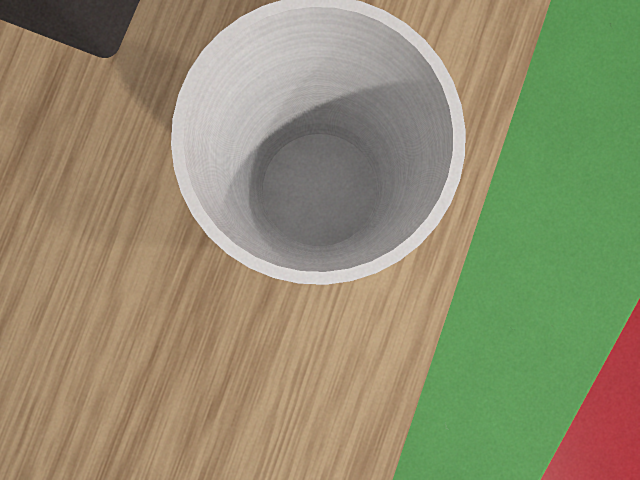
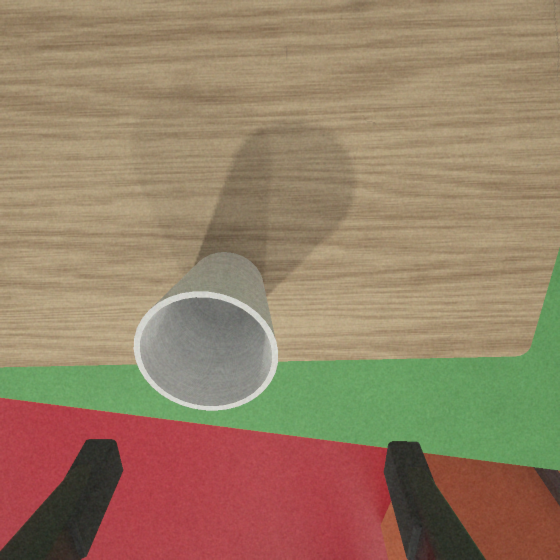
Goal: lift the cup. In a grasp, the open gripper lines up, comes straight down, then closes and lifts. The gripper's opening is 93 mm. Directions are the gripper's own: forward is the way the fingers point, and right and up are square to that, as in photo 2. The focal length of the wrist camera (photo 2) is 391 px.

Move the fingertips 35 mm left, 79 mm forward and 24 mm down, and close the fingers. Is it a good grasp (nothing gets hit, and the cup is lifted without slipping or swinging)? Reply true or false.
false

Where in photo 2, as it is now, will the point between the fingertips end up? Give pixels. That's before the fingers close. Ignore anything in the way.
(201, 369)

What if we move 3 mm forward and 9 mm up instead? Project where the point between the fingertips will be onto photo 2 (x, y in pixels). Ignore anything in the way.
(252, 431)
